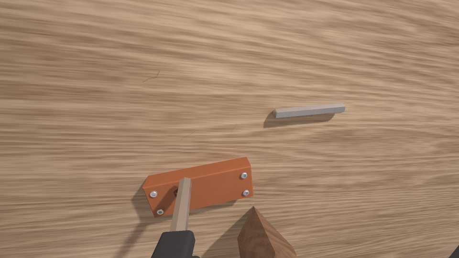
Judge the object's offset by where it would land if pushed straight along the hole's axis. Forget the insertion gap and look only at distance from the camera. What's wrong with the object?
Too close to the camera.
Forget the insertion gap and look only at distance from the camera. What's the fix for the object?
Move it away from the camera.
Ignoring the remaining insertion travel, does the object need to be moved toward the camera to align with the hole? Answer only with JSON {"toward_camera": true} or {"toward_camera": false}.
{"toward_camera": false}
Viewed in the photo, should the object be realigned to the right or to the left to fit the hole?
Left
